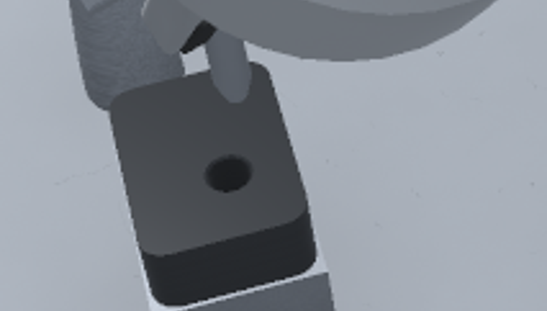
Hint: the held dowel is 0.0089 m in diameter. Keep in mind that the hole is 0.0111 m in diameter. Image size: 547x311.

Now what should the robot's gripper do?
Tilt the held dowel's tail end 8 deg towards the camera, pivoting on its lower end. Shift the held dowel 5.8 mm left and 15.5 mm away from the camera. Then guide it straight in.
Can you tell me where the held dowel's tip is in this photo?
[237, 96]
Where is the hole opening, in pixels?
[228, 173]
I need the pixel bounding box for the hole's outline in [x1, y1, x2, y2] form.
[206, 156, 250, 190]
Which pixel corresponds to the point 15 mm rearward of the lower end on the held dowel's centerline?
[224, 45]
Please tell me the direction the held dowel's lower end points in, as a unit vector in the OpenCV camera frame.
[0.13, 0.80, 0.59]
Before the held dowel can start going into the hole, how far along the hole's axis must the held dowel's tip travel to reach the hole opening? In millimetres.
42.8 mm
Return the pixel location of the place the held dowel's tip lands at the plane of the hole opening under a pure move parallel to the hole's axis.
[261, 214]
